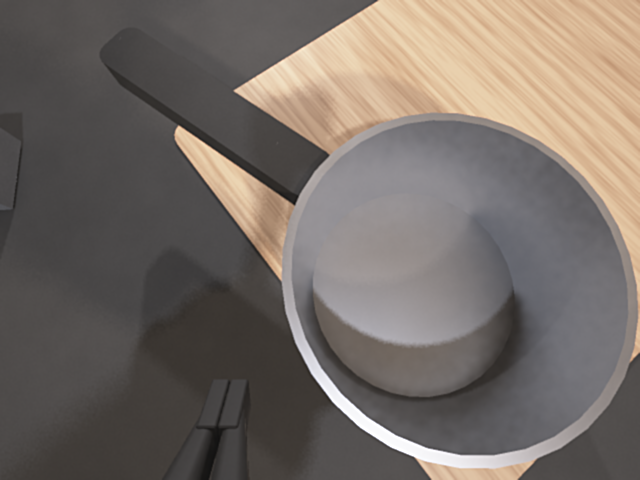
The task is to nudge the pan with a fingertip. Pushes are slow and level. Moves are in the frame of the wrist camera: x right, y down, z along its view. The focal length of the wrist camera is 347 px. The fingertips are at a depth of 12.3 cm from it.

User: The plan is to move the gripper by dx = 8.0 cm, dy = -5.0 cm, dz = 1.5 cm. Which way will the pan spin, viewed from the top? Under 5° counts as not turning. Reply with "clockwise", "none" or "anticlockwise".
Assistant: none

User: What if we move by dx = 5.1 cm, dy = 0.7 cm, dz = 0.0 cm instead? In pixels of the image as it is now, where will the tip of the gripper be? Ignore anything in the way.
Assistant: [374, 412]

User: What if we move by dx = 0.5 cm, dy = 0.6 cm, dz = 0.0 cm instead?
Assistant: [245, 409]
